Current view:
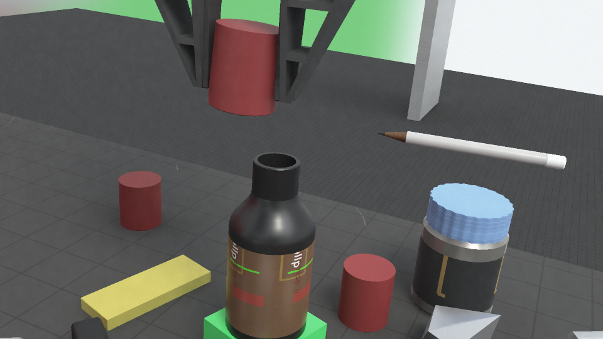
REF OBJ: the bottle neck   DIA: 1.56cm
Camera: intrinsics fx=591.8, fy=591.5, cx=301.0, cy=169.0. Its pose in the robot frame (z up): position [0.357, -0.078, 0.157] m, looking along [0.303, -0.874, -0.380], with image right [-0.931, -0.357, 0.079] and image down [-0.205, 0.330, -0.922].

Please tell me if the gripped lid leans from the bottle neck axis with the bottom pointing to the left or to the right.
Left
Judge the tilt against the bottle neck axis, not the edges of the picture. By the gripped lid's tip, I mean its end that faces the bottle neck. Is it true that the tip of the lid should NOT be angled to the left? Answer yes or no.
yes
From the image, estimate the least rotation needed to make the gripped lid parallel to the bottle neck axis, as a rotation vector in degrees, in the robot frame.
[-2, 4, 0]
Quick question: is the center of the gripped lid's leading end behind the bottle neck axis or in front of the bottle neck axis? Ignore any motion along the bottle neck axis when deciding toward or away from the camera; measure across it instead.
Behind
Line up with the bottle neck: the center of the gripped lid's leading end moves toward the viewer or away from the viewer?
Toward
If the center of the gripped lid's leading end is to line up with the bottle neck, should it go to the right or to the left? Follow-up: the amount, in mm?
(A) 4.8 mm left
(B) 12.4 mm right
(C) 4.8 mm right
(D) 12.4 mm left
B
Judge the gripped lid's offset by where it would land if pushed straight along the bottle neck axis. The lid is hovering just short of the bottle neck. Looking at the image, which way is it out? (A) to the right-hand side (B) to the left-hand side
B
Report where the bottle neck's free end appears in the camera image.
(276, 160)
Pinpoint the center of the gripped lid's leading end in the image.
(241, 105)
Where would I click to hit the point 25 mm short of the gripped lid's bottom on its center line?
(251, 28)
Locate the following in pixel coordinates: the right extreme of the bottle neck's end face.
(300, 161)
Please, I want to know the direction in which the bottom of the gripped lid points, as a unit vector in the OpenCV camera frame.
[-0.16, 0.92, 0.37]
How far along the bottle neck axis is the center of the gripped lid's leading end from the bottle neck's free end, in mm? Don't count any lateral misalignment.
16.7 mm
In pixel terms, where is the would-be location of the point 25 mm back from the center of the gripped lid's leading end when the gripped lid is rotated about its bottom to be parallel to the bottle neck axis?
(245, 27)
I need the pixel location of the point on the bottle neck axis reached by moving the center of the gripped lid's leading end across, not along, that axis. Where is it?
(280, 111)
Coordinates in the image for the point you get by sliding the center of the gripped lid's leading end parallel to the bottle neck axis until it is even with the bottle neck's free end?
(239, 153)
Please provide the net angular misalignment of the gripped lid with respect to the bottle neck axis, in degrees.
5 deg
